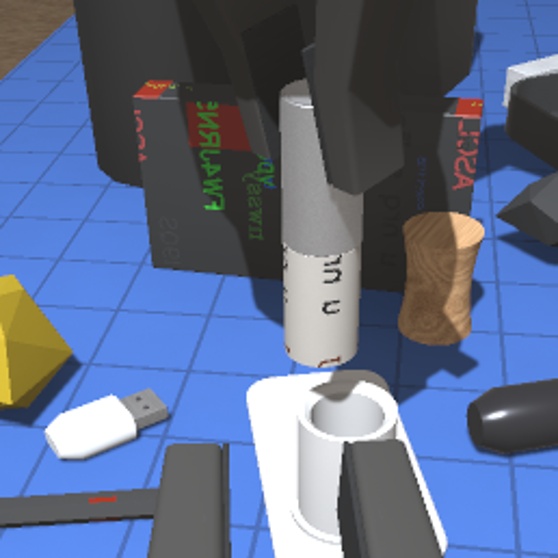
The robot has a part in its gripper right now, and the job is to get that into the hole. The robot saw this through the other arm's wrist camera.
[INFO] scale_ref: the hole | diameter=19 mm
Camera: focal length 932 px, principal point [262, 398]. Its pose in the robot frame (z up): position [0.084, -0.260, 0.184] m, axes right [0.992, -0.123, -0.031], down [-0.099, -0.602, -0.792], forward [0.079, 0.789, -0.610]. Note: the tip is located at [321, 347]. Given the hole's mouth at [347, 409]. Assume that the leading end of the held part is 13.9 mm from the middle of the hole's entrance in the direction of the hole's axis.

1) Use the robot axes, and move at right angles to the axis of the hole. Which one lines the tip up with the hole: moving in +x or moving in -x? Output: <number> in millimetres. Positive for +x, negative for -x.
5.4
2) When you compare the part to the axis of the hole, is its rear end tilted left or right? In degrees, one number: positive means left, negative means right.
0
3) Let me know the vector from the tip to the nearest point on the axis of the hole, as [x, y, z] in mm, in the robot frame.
[5.4, -8.5, 0.0]
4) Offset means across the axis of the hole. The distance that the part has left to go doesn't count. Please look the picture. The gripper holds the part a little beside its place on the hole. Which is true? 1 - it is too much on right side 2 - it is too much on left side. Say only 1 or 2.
2
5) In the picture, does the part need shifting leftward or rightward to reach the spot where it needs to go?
It needs shifting rightward.
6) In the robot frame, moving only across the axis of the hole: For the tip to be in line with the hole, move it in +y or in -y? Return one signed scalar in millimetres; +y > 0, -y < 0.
-8.5
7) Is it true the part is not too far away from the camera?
No
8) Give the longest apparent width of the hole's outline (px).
75
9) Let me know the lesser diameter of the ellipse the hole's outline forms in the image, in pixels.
46
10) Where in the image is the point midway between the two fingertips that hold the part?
[324, 157]
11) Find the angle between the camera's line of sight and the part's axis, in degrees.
56
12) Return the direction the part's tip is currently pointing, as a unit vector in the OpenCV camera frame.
[0.03, 0.79, 0.61]
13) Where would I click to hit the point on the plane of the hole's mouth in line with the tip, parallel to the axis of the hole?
[320, 391]
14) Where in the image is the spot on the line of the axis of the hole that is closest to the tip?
[348, 364]
